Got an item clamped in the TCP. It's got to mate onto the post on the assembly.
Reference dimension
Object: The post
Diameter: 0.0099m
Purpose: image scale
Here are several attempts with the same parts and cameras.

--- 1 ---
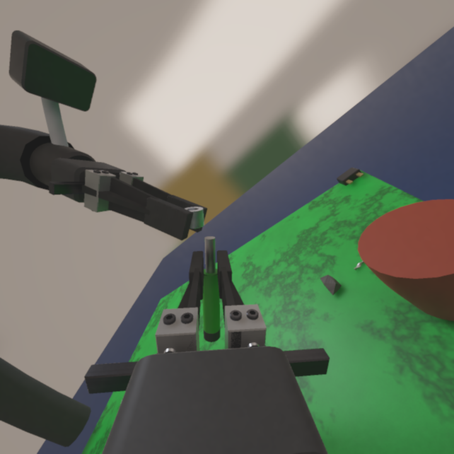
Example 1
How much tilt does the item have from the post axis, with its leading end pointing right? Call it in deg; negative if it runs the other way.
+2
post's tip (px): (209, 237)
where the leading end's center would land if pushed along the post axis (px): (195, 238)

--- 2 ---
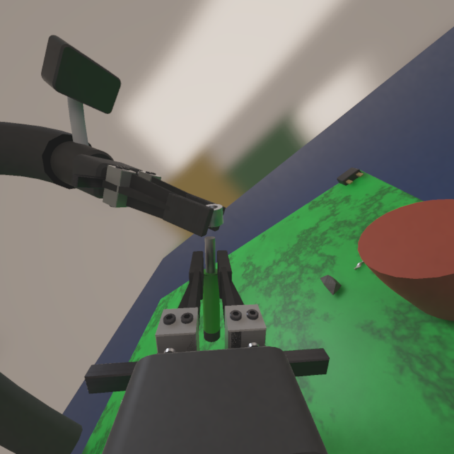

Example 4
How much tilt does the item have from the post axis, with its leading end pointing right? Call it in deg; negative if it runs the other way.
+5
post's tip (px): (209, 237)
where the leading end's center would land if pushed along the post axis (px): (214, 238)

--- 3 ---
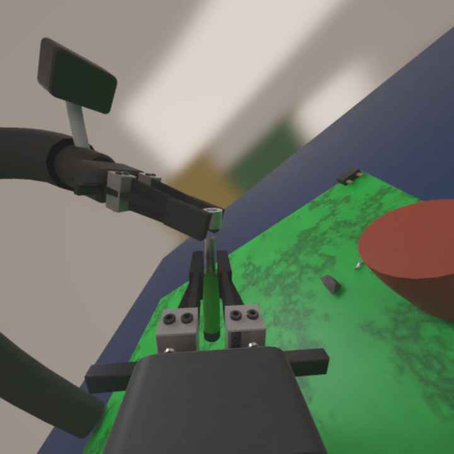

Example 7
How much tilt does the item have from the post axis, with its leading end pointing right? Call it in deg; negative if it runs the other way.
-1
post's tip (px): (209, 237)
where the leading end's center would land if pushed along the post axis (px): (212, 238)
